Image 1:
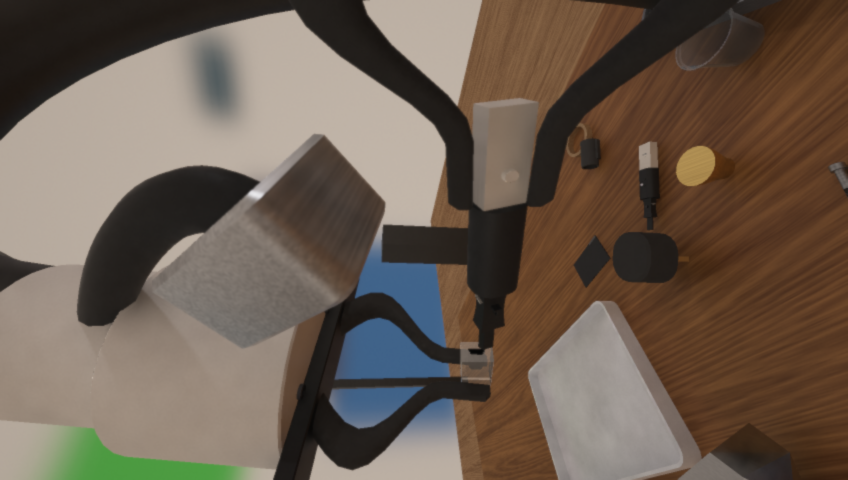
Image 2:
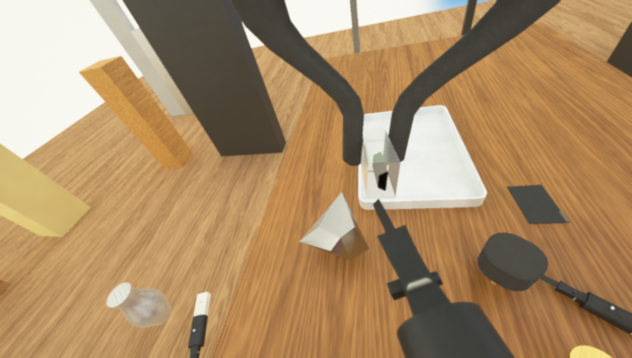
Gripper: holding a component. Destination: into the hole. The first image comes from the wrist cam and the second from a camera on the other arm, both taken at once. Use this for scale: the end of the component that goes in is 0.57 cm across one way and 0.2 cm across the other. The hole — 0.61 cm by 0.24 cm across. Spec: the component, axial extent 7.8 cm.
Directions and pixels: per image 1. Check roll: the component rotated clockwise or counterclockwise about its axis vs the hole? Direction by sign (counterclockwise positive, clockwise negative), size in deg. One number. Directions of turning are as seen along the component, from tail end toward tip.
+22
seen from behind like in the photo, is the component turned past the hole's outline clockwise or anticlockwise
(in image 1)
anticlockwise
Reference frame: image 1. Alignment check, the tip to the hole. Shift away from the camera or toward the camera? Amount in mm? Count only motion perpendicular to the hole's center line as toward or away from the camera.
1.3 mm away
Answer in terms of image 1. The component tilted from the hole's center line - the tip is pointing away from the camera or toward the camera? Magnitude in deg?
11 degrees toward
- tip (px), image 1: [486, 346]
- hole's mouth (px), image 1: [476, 351]
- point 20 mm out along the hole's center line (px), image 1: [478, 320]
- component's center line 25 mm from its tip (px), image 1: [491, 290]
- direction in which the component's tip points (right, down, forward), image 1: [0.06, 0.86, 0.51]
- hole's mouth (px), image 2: [382, 181]
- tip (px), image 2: [378, 207]
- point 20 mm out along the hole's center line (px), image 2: [399, 239]
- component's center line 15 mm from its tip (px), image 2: [404, 257]
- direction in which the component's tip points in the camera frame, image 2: [-0.11, -0.55, 0.83]
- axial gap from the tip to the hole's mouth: 6.8 mm
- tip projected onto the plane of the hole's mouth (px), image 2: [374, 191]
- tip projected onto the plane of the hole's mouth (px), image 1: [485, 356]
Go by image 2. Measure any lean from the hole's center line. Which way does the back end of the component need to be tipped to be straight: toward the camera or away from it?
The back end needs to be tipped toward the camera.
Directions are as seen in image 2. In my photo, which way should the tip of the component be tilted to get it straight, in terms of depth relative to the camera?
Away from the camera
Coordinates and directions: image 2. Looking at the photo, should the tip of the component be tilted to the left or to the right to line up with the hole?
To the right.
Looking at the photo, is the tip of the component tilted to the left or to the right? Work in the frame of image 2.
To the left.
